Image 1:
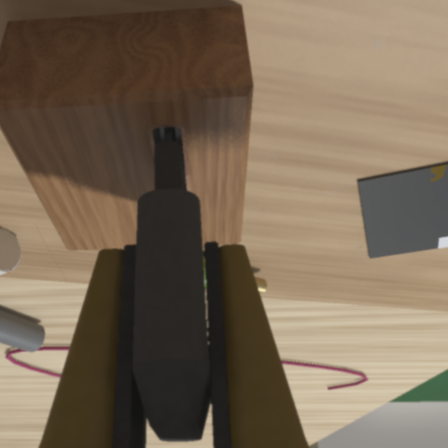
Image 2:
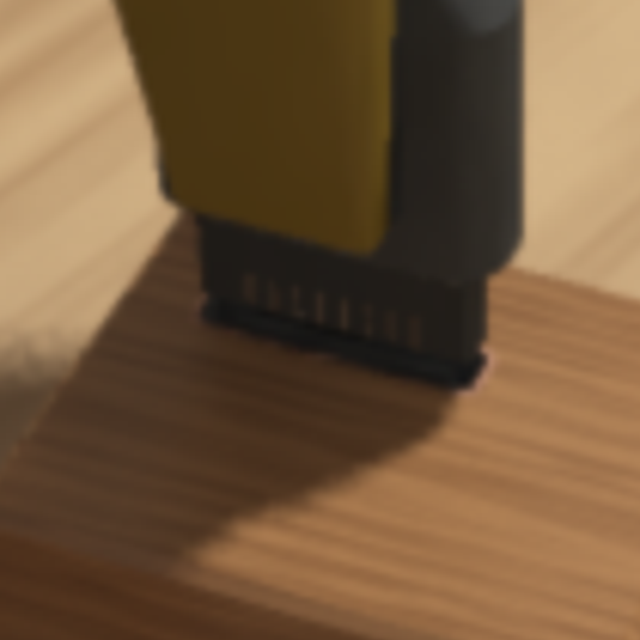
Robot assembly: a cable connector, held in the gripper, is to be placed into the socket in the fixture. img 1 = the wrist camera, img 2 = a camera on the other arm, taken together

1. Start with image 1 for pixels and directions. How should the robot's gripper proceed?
It's lined up and straight, so slide it straight in.
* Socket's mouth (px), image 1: (171, 168)
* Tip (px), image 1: (172, 180)
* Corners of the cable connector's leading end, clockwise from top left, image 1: (154, 141), (180, 140), (187, 212), (166, 213)
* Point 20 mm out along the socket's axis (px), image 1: (172, 265)
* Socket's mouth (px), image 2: (342, 336)
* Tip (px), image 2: (344, 313)
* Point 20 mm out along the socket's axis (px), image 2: (333, 156)
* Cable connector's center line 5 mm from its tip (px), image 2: (342, 269)
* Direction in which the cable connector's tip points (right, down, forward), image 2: [-0.01, 0.73, 0.68]
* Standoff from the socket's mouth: 2.6 mm
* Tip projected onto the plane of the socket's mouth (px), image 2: (345, 336)
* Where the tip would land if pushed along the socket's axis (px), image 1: (172, 169)
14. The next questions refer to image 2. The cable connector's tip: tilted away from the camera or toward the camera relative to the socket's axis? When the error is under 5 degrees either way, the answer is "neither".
neither
